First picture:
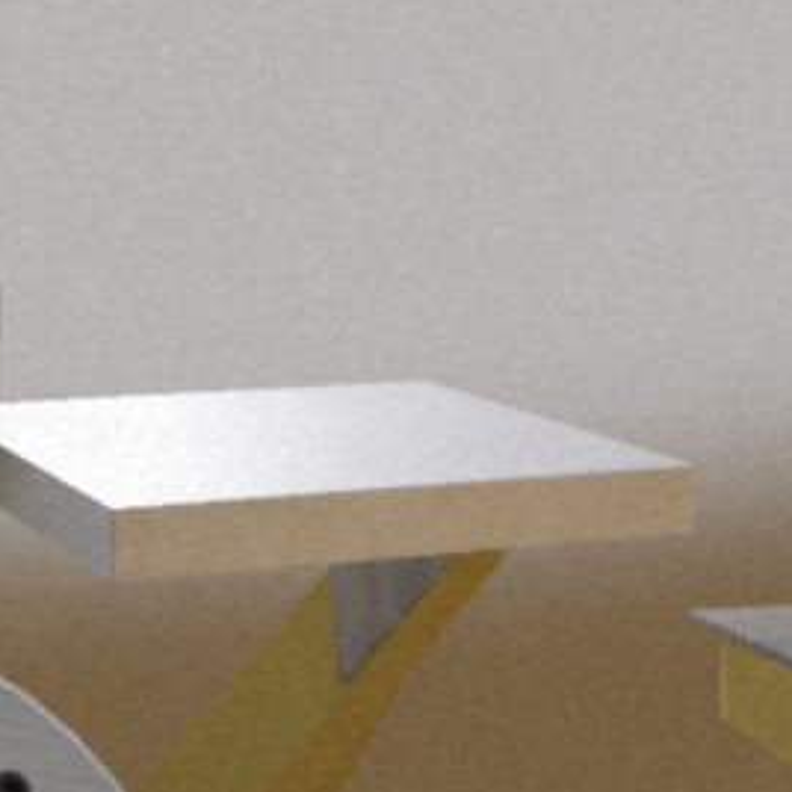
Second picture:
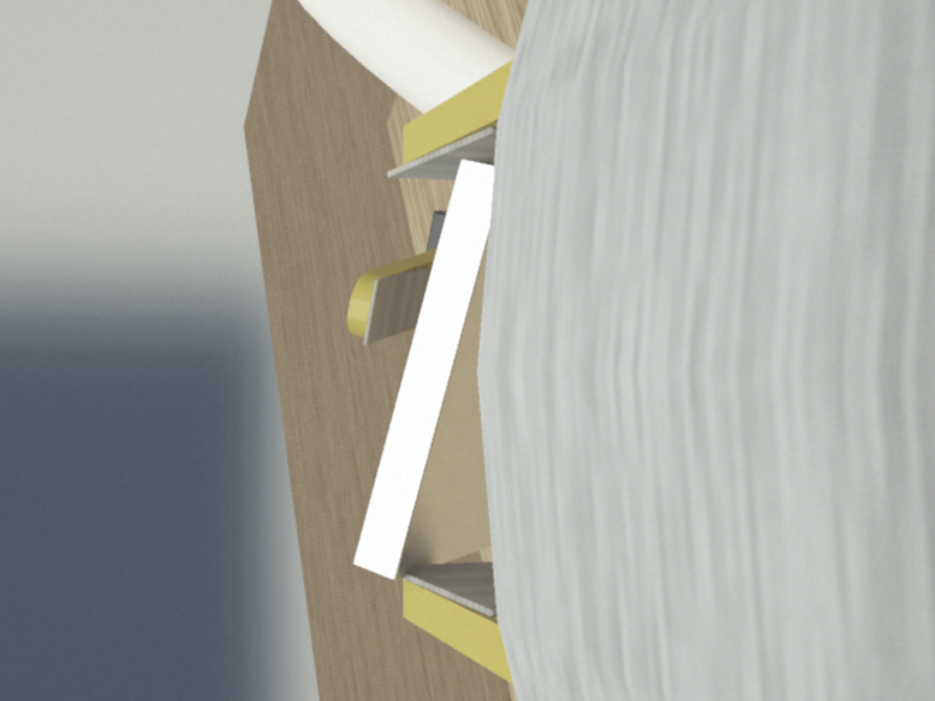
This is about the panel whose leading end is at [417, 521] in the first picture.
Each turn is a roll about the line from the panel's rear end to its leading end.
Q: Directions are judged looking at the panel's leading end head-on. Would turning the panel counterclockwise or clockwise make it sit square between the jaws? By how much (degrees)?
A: clockwise, 16°

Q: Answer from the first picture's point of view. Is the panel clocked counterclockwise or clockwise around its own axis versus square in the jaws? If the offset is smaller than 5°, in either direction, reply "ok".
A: counterclockwise

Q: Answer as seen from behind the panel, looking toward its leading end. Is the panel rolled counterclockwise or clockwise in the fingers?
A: clockwise
